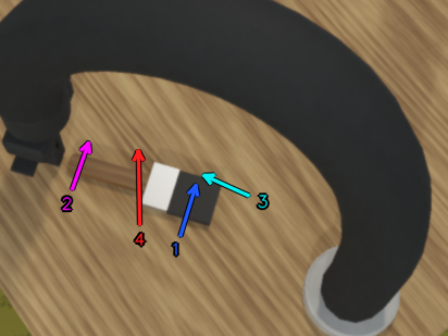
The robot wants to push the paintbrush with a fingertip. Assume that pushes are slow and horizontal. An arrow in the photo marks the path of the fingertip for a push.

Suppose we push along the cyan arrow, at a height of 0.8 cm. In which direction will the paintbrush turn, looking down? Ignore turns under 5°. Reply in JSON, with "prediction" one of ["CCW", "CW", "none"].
{"prediction": "CCW"}
